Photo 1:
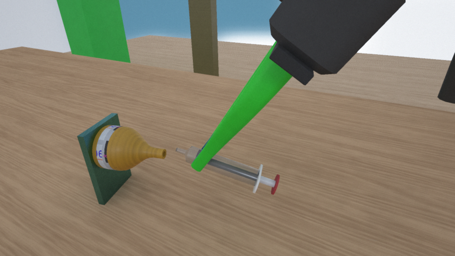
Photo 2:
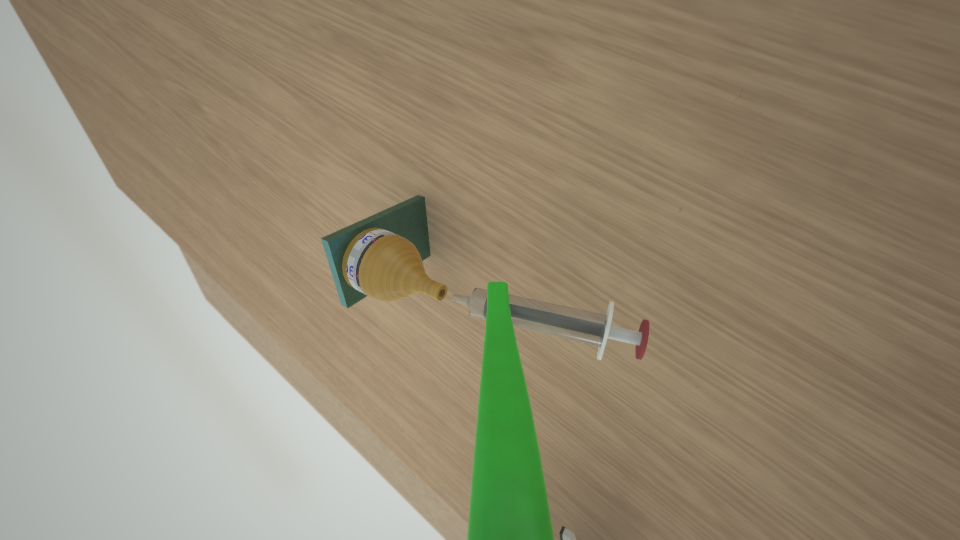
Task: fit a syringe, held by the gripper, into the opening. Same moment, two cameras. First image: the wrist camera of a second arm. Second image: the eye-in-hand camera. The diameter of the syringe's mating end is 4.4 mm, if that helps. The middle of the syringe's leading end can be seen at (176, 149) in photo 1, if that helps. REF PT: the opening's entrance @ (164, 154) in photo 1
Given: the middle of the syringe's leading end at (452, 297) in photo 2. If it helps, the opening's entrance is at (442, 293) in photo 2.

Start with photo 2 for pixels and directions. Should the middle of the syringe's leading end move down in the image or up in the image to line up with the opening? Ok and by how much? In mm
Down, 0.3 mm
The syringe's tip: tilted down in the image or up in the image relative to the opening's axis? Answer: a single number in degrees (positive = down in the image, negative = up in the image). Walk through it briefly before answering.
Tip at (452, 297)
50 mm back along its center line: (554, 319)
If it were straight, that would be at (543, 340)
The difference has a component of 23.5 px up in the image
At about 2.29 px/mm, that's 23.5 / 2.29 = 10.3 mm
Its tail end leans asin(10.3 / 50) = 12° that way, so its tip points down in the image
Final answer: 12
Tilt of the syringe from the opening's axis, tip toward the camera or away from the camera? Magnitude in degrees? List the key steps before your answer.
If it were straight, the syringe would be seen about 59° from end-on
It's seen about 69° from end-on
Its tail end leans 69 - 59 = 10° away from the camera, so its tip points toward the camera
Final answer: Toward, 10°
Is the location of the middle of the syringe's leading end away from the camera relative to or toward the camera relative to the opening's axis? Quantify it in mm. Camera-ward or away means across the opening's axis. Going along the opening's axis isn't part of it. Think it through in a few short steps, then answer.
Photo 2: tip at (452, 297), opening at (442, 293)
Photo 1: tip at (176, 149), opening at (164, 154)
Let g be the gap along the axis, d the offset away from photo 2's camera, and s the offset downward in photo 2
s ≈ -0.3 mm
In photo 2 it looks 5.4 mm out along the axis: 0.84 g + 0.54 d = 5.4
In photo 1 it looks -5.1 mm across the axis (down is positive): 0.98 d - 0.19 s = -5.1
Solving: g = 9.8 mm, d = -5.3 mm
Final answer: Toward, 5.3 mm
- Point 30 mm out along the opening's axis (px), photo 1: (197, 158)
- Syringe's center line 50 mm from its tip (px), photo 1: (232, 169)
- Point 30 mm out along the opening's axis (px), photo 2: (490, 315)
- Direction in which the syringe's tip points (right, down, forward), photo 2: [-0.94, -0.19, 0.27]
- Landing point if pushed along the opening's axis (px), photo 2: (437, 290)
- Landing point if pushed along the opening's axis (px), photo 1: (165, 148)
